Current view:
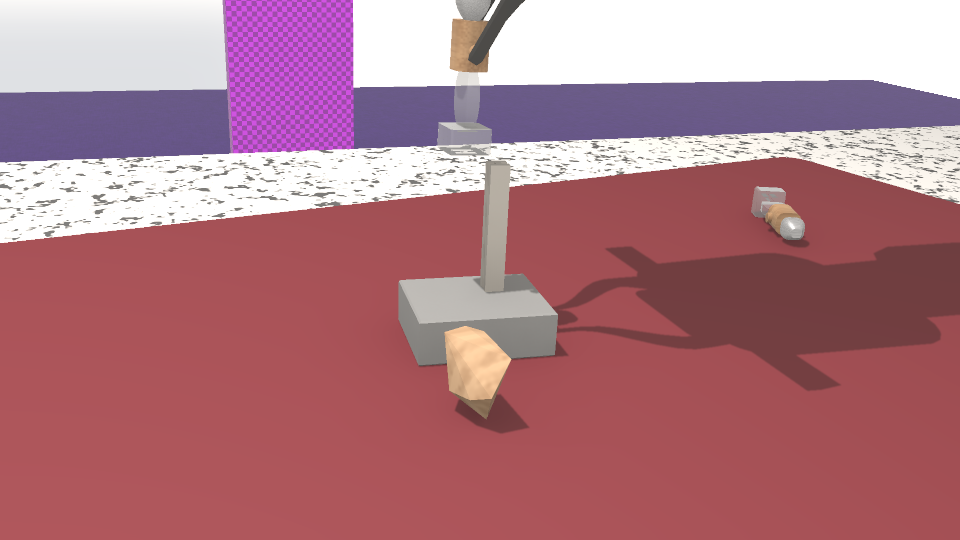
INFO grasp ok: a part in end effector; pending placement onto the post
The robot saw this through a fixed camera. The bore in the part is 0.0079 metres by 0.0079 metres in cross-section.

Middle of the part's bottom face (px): (463, 151)
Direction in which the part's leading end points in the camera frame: [-0.07, 0.95, 0.31]

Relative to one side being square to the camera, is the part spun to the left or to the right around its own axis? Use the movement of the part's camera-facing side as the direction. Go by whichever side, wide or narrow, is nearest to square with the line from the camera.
Right

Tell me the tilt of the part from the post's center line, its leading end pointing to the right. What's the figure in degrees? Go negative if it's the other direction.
-1
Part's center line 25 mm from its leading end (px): (467, 82)

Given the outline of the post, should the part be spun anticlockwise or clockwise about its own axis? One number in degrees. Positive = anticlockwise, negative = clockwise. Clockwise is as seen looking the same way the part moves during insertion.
-6

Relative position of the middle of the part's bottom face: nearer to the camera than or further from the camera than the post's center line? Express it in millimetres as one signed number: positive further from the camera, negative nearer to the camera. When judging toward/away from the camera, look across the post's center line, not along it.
-1.2
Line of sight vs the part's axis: 80°
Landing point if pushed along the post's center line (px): (463, 162)
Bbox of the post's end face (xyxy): [485, 160, 510, 165]
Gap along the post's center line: 4.1 mm

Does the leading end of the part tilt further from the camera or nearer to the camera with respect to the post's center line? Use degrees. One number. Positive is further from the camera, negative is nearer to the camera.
-3
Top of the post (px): (498, 163)
